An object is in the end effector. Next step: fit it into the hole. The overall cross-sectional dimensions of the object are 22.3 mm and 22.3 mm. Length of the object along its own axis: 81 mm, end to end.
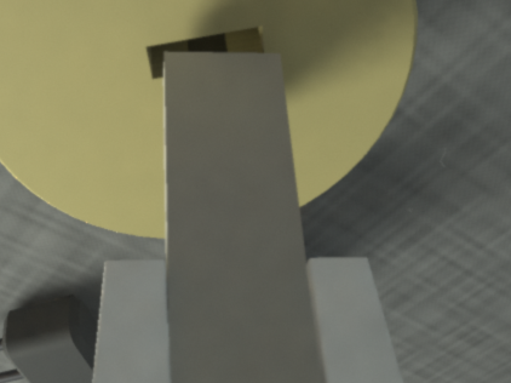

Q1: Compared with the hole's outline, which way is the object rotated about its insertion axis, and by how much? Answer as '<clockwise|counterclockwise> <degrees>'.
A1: clockwise 10.9

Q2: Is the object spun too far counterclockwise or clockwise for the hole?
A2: Clockwise

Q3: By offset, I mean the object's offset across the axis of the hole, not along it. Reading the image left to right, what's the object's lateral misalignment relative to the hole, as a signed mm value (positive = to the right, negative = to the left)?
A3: +1.1 mm

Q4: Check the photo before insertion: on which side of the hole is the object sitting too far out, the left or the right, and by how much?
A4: The right, 1.1 mm

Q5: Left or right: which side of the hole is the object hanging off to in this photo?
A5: right

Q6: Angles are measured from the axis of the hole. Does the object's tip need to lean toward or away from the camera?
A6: It needs to lean away from the camera.

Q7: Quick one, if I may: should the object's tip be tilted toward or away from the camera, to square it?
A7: Away

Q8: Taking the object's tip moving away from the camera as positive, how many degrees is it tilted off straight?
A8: -4.7°

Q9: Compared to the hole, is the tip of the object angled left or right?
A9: Right.

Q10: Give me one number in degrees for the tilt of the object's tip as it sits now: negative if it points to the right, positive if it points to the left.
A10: -2.4°
